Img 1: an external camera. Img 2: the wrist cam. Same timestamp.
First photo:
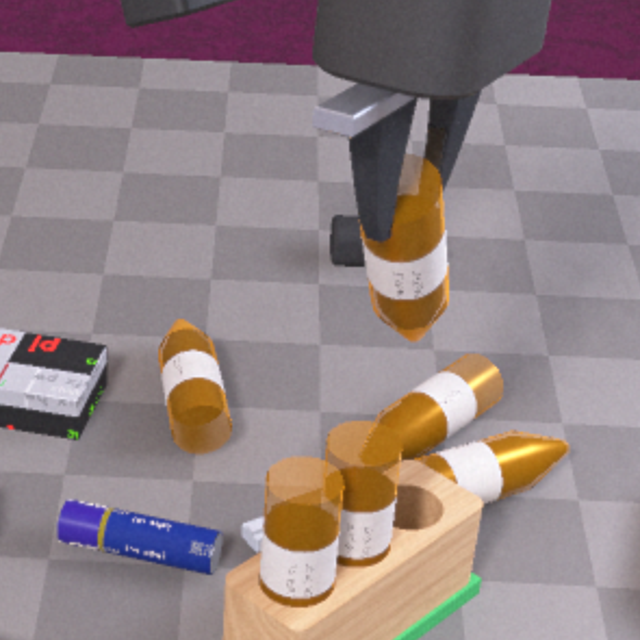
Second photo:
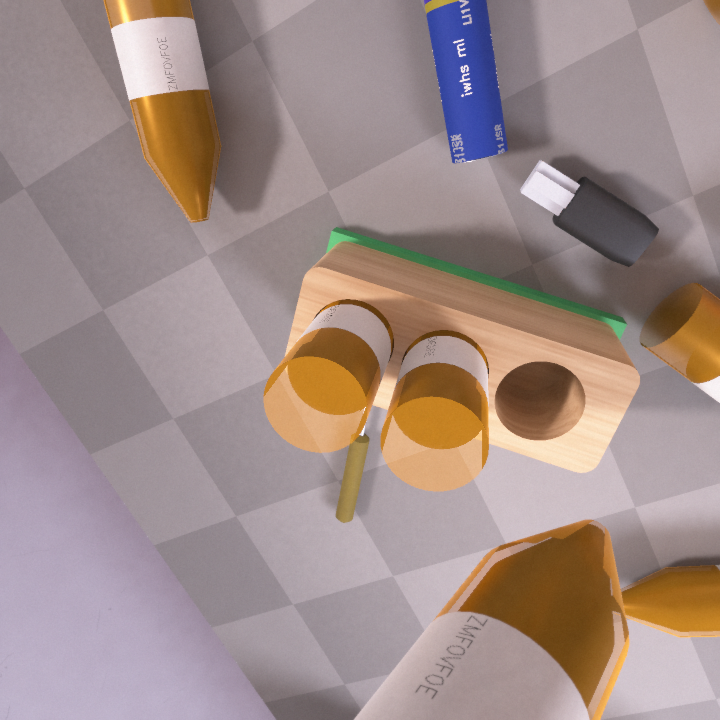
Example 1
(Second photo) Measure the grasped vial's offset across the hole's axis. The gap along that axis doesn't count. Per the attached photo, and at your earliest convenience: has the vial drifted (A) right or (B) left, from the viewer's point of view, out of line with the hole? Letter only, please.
A
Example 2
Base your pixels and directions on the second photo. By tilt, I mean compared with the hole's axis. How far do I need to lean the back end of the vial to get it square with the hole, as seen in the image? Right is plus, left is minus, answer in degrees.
26°
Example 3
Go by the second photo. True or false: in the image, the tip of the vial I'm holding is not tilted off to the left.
True
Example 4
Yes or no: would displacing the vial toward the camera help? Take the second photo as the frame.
No
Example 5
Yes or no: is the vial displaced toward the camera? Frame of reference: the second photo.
Yes
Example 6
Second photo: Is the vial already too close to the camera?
Yes
